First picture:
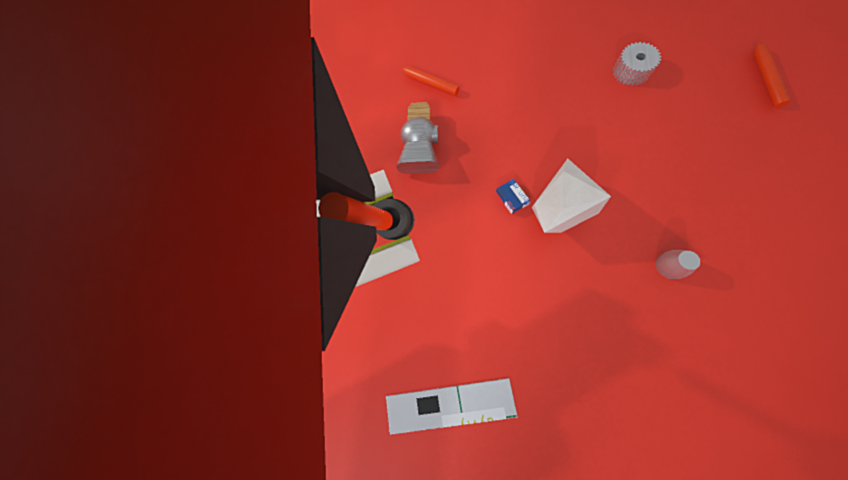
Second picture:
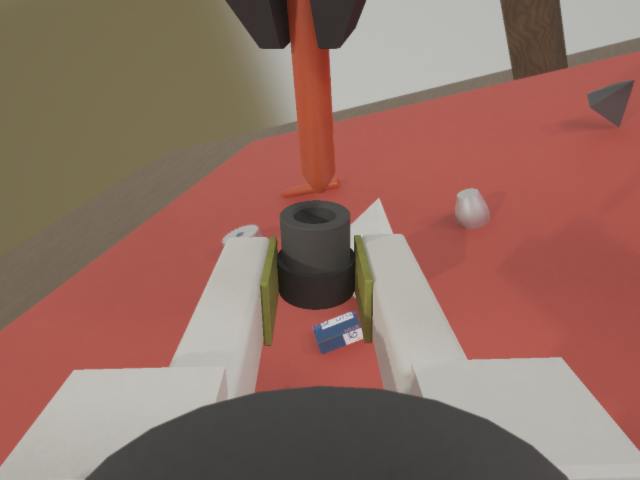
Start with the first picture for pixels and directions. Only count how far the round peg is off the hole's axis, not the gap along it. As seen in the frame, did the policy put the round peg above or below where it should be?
Below
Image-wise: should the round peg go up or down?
Up
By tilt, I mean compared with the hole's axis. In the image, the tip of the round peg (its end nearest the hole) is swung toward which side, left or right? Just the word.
right
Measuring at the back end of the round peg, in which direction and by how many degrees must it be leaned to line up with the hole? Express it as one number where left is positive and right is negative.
-3.7°
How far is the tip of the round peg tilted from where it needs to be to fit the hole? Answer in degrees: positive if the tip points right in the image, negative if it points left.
+3.7°
